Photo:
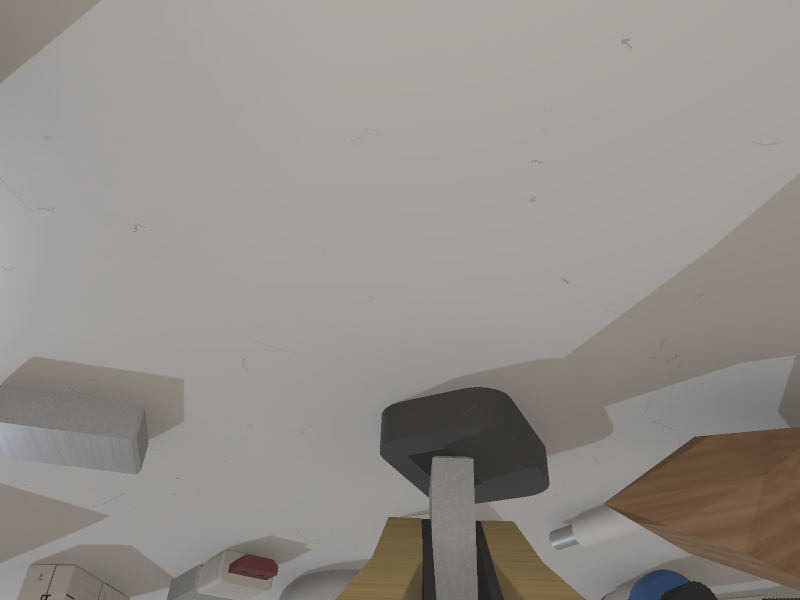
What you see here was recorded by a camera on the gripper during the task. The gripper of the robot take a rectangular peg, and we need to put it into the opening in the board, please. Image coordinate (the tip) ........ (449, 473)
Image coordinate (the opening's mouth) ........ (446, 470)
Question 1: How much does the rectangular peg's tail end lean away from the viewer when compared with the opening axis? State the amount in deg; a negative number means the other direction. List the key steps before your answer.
If it were straight, the rectangular peg would be seen about 67° from end-on
It's seen about 67° from end-on
Its tail end leans 67 - 67 = 0°
=> 0
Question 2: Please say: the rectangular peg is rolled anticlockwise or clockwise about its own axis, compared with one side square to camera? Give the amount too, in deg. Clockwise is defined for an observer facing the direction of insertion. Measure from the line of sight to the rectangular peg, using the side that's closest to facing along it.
clockwise, 4°
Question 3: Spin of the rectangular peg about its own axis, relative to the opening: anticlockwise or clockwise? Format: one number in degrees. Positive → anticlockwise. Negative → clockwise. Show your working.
Across its tip, its midline runs from (434, 473) to (465, 474)
Matched to the opening, that would run from (435, 475) to (464, 471)
So it's rolled about 26° clockwise
=> -26
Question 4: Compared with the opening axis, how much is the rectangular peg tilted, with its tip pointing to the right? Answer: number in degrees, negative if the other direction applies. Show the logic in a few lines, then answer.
Tip at (449, 473)
20 mm back along its center line: (451, 568)
If it were straight, that would be at (451, 568)
The difference has a component of 0.3 px to the left
At about 5.03 px/mm, that's 0.3 / 5.03 = 0.1 mm
Its tail end leans asin(0.1 / 20) = 0° that way
=> 0
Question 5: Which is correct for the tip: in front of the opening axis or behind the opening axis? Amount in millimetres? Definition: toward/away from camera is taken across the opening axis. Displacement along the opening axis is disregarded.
in front, 1.0 mm
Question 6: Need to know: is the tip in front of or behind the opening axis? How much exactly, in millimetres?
in front, 1.0 mm
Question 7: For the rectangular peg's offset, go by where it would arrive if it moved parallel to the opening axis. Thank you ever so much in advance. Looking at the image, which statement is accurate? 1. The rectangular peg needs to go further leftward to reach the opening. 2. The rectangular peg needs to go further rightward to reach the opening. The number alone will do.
1
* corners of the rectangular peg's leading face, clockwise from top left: (436, 455), (469, 456), (462, 489), (432, 488)
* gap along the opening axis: 1.1 mm
